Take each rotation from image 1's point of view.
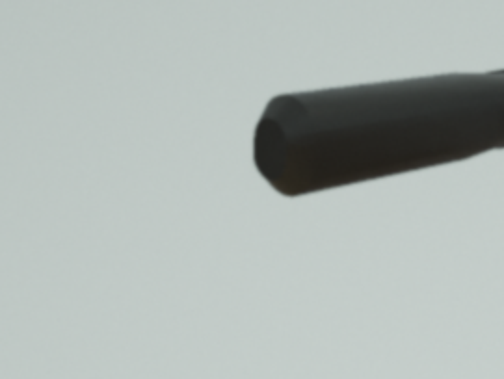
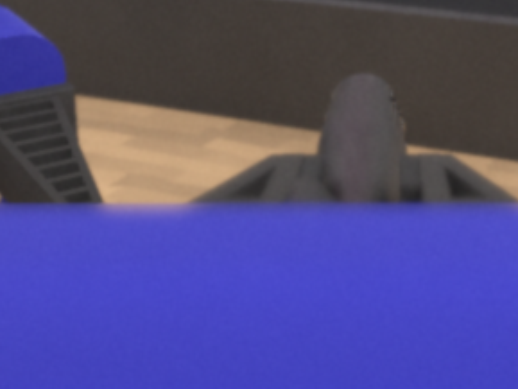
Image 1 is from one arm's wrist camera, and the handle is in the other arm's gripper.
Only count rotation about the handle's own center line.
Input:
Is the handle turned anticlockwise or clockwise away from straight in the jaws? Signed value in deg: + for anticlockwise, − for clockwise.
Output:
-20.0
